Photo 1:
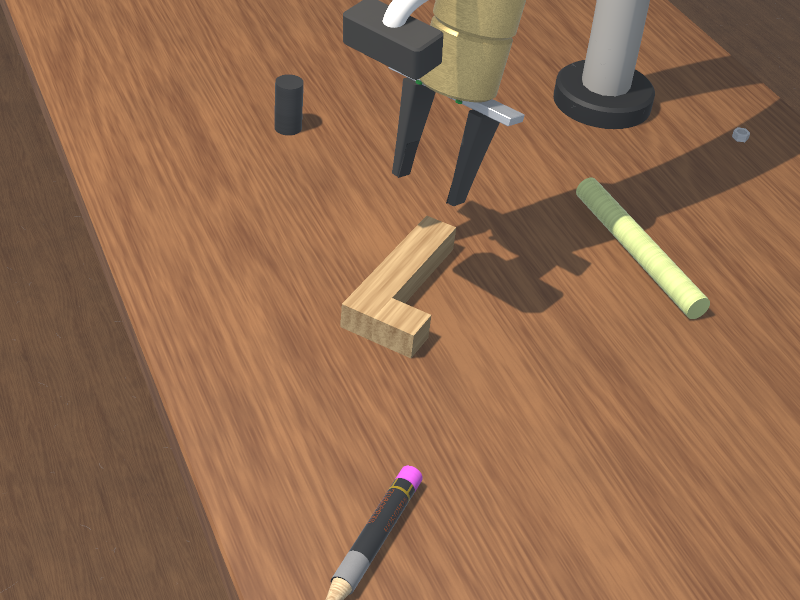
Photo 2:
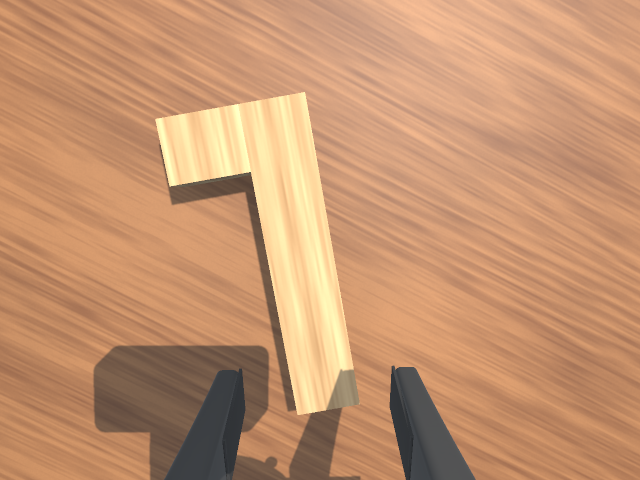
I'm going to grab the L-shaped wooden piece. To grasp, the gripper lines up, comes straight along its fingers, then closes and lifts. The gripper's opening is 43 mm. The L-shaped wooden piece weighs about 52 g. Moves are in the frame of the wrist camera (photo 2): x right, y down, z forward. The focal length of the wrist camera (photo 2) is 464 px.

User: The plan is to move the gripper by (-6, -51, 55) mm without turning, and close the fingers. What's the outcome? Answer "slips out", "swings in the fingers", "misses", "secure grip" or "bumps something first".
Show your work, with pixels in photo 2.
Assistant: Open fingertips: (252, 221) and (356, 220)
Their height above the table: 10 mm
Way in: clear.
The fingers overlap it by 14 mm from their tips.
Width at the pads: 27 mm
Once gripped, the pads press on it about 5° from head-on.
Weight: about 52 g
Center of mass: (283, 234)
The pads can hold that.
Answer: secure grip
